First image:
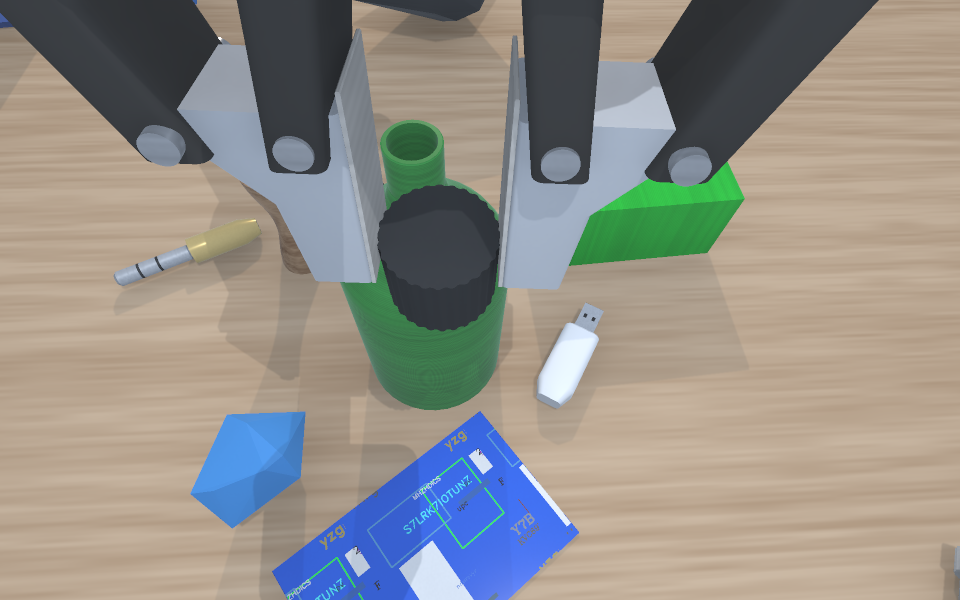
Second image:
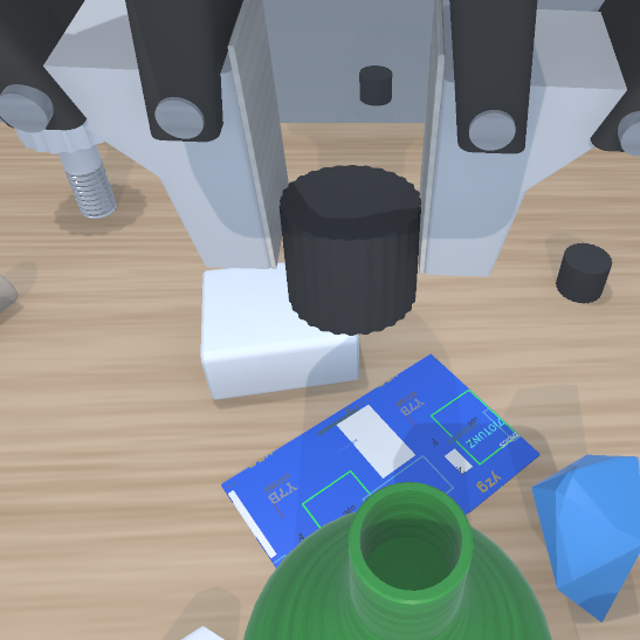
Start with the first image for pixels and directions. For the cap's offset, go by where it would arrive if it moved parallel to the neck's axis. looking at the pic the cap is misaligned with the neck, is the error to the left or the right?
to the right

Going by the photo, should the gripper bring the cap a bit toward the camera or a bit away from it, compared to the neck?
A bit away from the camera, 38 mm.

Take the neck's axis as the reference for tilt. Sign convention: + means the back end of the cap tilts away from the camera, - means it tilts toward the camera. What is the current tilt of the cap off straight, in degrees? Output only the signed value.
-4

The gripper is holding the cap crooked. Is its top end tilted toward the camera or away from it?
toward
